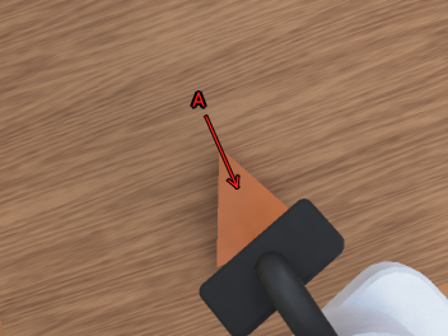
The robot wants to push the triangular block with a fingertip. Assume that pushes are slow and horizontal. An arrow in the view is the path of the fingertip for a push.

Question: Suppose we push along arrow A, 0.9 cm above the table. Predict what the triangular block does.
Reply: It slides along with almost no turn.
